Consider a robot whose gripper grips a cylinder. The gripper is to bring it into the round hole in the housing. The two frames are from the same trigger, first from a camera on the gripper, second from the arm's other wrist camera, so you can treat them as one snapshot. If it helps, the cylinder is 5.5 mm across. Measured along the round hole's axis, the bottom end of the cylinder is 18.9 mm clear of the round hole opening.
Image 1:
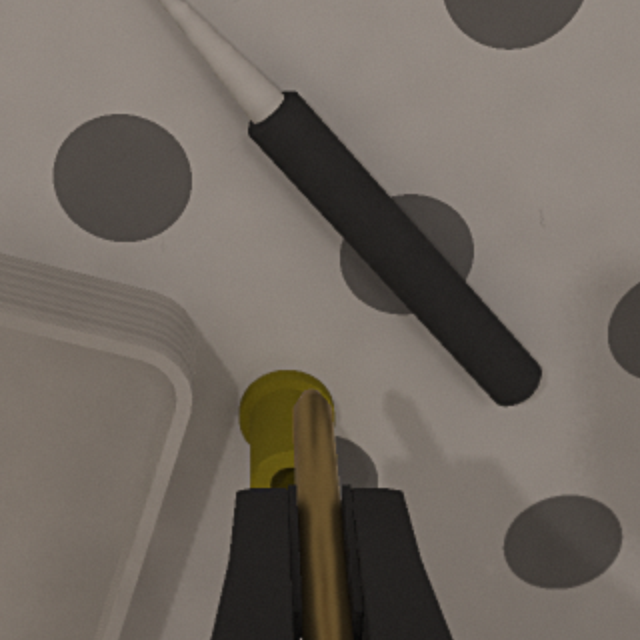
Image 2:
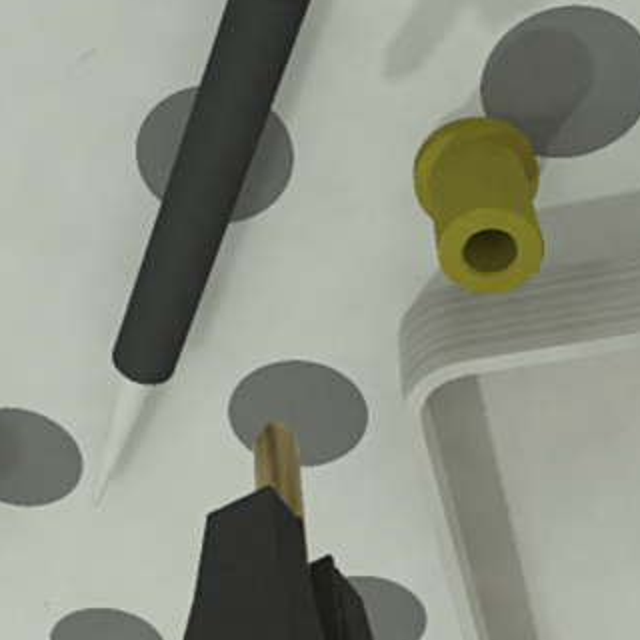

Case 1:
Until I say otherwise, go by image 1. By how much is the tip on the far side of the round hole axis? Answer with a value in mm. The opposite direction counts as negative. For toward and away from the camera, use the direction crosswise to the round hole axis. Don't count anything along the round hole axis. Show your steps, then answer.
Image 1: tip at (311, 396), round hole at (291, 486)
Image 2: tip at (274, 429), round hole at (490, 253)
Let g be the gap along the axis, d the offset away from image 1's camera, and s the offset to the right in image 1
s ≈ 4.1 mm
In image 1 it looks -11.8 mm out along the axis: 0.63 g + 0.78 d - 0.01 s = -11.8
In image 2 it looks 16.7 mm out along the axis: 0.57 g - 0.3 d - 0.77 s = 16.7
Solving: g = 18.9 mm, d = -30.3 mm
Answer: -30.3

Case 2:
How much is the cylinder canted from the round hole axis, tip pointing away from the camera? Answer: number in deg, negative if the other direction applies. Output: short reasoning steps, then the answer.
Tip at (311, 396)
30 mm back along its center line: (323, 571)
If it were straight, that would be at (327, 551)
The difference has a component of 20.3 px away from the camera
At about 7.0 px/mm, that's 20.3 / 7.0 = 2.9 mm
Its rear end leans asin(2.9 / 30) = 6° that way, so its tip points towards the camera
Answer: -6

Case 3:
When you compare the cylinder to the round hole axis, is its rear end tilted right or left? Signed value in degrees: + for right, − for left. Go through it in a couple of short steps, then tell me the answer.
Tip at (311, 396)
30 mm back along its center line: (323, 571)
If it were straight, that would be at (327, 551)
The difference has a component of 5.4 px left
At about 8.9 px/mm, that's 5.4 / 8.9 = 0.6 mm
Its rear end leans asin(0.6 / 30) = 1° that way, so its tip points right
Answer: -1
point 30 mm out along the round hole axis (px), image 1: (299, 628)
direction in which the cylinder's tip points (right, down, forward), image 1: [0.00, -0.46, 0.89]
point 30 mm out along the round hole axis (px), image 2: (522, 409)
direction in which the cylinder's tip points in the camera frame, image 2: [0.00, -0.46, 0.89]
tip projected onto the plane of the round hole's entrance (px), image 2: (281, 334)
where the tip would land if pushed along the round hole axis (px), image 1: (304, 326)

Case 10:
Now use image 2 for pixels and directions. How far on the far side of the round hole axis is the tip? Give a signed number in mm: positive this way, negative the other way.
+12.0

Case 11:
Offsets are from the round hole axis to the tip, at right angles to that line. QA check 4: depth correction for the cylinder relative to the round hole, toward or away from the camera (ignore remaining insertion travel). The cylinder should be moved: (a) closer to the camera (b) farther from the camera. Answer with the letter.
a
